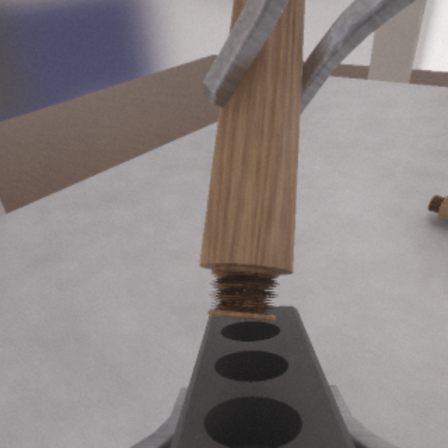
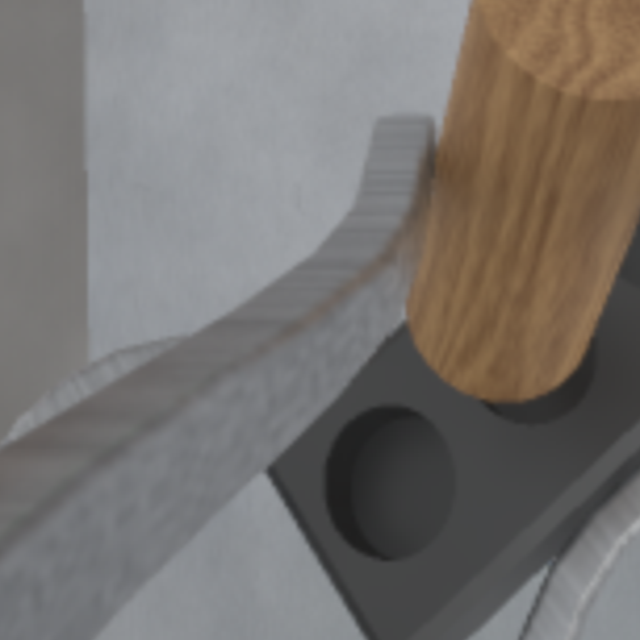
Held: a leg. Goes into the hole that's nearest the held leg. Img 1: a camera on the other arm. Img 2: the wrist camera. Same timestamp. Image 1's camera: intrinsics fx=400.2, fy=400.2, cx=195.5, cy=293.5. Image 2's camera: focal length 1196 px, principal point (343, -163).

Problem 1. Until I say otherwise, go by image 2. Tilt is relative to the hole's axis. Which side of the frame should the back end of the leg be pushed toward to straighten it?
Left
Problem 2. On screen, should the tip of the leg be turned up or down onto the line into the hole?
up
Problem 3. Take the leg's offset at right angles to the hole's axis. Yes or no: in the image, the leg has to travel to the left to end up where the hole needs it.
No
